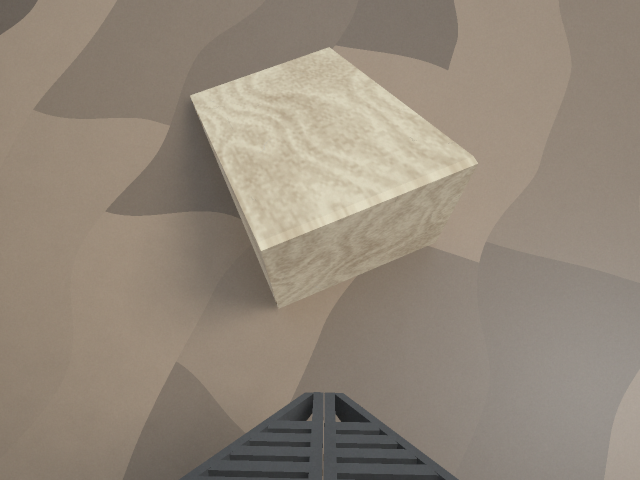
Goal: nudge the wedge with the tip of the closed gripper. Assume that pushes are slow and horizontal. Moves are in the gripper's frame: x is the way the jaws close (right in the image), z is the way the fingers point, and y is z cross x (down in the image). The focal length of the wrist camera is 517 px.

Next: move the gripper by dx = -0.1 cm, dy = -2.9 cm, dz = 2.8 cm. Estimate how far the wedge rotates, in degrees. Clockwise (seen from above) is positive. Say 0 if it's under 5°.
0
